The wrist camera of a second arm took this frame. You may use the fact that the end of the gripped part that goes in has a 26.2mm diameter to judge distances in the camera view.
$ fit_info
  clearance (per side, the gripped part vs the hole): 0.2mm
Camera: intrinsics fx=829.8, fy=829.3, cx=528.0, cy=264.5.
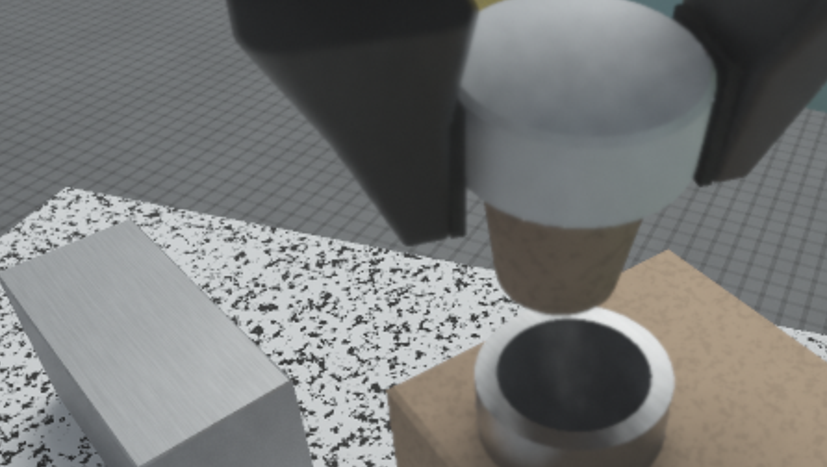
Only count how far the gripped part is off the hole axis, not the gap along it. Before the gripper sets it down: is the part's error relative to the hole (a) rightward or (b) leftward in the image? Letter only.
b

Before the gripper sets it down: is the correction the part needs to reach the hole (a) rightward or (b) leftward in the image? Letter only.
a

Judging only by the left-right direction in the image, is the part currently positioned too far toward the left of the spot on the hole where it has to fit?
Yes

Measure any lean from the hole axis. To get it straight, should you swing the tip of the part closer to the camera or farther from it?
closer

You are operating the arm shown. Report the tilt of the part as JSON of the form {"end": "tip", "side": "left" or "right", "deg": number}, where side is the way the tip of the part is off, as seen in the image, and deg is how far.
{"end": "tip", "side": "left", "deg": 3}

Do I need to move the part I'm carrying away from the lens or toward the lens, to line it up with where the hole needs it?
I need to move it toward the lens.

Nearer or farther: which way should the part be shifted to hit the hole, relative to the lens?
Nearer
